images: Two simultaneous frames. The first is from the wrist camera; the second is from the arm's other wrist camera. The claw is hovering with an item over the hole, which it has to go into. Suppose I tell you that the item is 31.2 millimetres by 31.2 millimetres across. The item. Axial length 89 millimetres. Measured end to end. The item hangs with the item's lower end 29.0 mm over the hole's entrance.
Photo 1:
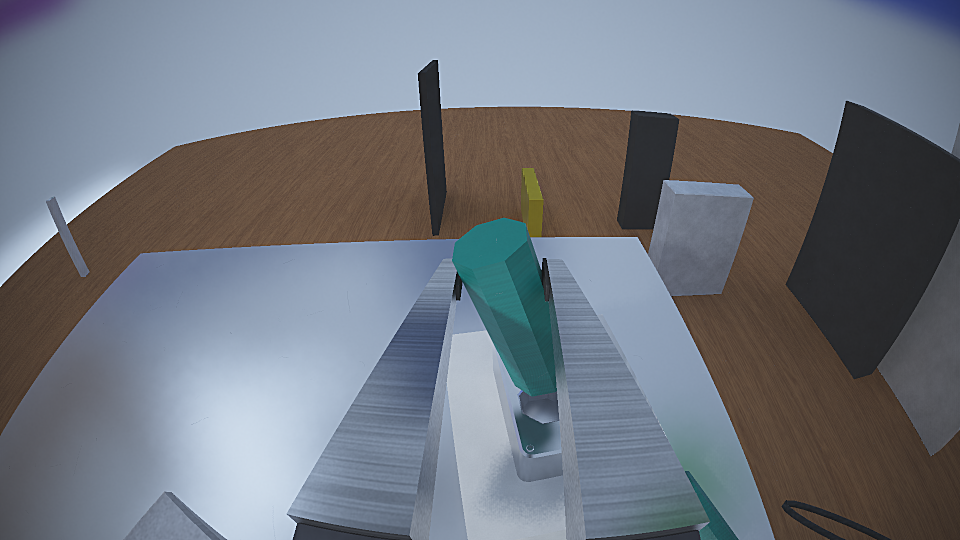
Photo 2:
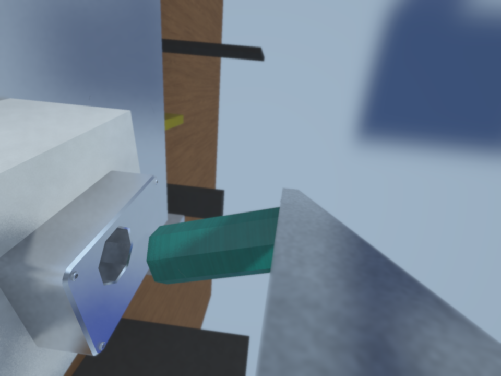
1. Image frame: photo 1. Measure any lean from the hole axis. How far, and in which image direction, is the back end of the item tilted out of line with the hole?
17° to the left
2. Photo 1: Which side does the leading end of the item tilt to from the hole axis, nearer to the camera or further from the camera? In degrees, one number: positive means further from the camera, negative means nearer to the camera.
6
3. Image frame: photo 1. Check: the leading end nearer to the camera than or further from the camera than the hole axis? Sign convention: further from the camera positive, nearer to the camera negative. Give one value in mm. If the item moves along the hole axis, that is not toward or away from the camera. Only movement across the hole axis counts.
-3
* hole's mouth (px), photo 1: (546, 399)
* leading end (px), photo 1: (542, 371)
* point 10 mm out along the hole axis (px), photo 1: (548, 389)
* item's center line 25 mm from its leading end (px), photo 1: (530, 342)
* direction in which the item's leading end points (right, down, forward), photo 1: [0.34, 0.75, 0.57]
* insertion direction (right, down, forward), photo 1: [0.03, 0.81, 0.58]
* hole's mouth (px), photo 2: (117, 254)
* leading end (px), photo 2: (163, 254)
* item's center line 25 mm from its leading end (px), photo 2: (203, 249)
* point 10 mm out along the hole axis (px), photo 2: (133, 256)
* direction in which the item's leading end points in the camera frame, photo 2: [-0.97, 0.17, 0.19]
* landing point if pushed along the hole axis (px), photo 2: (115, 248)
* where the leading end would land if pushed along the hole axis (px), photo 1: (538, 401)
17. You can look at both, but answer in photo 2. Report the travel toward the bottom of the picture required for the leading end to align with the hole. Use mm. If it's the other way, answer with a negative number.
3
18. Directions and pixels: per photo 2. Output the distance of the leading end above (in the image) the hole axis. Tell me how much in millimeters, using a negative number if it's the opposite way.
3
